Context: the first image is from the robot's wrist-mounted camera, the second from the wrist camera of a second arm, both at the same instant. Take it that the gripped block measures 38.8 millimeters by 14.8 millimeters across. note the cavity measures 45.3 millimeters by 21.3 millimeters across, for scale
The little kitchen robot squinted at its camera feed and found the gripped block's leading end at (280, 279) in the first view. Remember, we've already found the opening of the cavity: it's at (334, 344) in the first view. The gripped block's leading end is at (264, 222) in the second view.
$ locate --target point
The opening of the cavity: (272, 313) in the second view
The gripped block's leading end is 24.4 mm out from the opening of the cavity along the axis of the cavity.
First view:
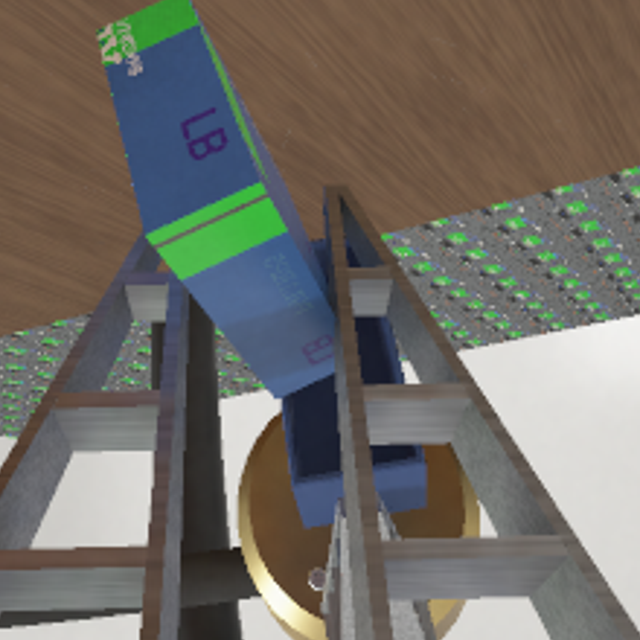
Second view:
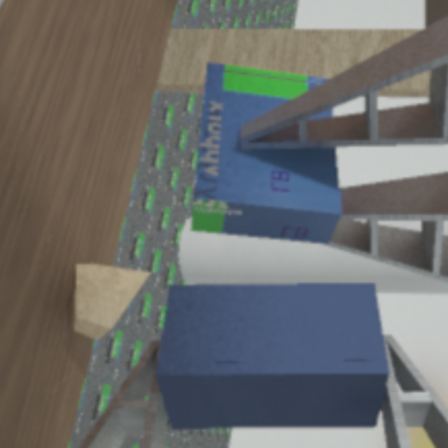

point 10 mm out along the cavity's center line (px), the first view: (330, 320)
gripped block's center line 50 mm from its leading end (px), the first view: (175, 108)
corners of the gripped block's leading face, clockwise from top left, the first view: (214, 211), (283, 179), (359, 360), (275, 400)
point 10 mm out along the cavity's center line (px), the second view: (272, 282)
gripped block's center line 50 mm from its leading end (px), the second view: (265, 94)
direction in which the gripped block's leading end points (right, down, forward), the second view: [0.00, 0.82, -0.57]
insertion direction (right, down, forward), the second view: [0.00, 0.71, -0.70]
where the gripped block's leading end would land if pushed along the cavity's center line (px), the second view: (263, 294)
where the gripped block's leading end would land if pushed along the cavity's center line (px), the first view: (294, 341)

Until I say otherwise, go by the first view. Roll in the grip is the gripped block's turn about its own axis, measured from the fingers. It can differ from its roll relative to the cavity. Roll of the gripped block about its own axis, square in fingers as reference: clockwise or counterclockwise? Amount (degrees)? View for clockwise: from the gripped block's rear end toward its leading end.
counterclockwise, 17 deg

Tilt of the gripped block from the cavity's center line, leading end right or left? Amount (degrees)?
right, 10 deg

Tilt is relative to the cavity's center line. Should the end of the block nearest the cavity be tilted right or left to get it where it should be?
left

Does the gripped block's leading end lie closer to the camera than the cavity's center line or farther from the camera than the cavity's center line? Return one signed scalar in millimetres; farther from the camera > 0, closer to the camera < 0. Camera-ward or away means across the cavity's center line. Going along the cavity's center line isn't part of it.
2

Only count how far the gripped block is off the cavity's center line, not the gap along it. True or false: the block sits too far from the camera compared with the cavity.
True

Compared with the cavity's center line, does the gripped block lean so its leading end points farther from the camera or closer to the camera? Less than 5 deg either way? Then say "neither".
neither

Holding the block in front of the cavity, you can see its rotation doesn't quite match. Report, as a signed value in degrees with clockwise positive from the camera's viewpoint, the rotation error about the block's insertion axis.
-11 degrees

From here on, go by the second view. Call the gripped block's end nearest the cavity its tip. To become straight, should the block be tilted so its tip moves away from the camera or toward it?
It should be tilted so its tip moves toward the camera.
